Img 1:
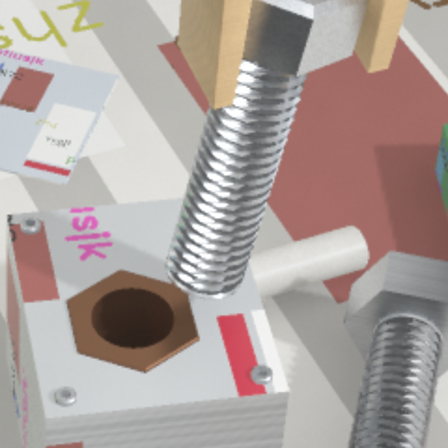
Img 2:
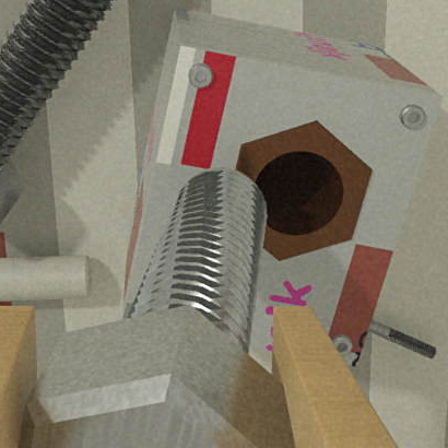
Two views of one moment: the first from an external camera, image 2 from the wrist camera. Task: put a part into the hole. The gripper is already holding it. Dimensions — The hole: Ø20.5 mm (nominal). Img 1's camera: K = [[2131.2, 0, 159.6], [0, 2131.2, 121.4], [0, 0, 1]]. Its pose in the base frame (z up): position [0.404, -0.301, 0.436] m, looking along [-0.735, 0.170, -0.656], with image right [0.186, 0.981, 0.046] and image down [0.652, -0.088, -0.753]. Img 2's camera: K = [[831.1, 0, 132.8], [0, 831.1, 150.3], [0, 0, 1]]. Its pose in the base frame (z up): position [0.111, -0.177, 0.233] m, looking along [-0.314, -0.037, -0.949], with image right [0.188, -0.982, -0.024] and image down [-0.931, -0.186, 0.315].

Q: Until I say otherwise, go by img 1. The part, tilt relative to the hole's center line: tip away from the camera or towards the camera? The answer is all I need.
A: towards
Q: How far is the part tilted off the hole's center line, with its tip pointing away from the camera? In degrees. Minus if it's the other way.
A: -5
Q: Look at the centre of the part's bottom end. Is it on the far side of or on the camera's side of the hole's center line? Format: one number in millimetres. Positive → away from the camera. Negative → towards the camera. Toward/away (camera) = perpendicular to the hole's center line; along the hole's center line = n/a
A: 7
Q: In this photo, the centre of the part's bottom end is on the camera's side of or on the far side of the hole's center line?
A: far side
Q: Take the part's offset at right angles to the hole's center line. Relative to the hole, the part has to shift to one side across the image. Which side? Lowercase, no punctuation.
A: left
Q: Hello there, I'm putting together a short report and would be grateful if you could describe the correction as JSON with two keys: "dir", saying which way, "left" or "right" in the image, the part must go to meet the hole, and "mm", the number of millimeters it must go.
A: {"dir": "left", "mm": 16}
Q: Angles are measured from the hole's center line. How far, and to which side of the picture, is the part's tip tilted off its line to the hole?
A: 9° to the left
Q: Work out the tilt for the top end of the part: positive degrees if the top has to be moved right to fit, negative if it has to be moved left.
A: -9°
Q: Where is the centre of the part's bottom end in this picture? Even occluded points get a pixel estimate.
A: (203, 274)
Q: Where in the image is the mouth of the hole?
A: (132, 317)
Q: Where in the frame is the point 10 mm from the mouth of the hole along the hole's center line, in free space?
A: (134, 289)
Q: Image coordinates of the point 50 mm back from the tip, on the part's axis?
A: (250, 114)
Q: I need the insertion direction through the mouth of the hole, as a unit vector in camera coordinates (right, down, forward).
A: [-0.05, 0.75, 0.66]
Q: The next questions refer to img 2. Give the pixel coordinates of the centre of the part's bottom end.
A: (221, 208)
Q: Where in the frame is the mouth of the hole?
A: (297, 194)
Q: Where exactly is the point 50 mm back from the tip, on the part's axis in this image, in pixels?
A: (189, 325)
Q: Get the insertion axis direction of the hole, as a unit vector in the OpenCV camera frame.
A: [0.02, -0.31, 0.95]
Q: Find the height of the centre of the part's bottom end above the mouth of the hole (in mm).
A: 9 mm
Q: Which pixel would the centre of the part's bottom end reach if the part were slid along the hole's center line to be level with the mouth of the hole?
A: (218, 192)
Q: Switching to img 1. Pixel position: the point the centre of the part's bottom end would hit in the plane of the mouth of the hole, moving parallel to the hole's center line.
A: (200, 301)
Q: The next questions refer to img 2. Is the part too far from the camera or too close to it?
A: Too close to the camera, by 6 mm.
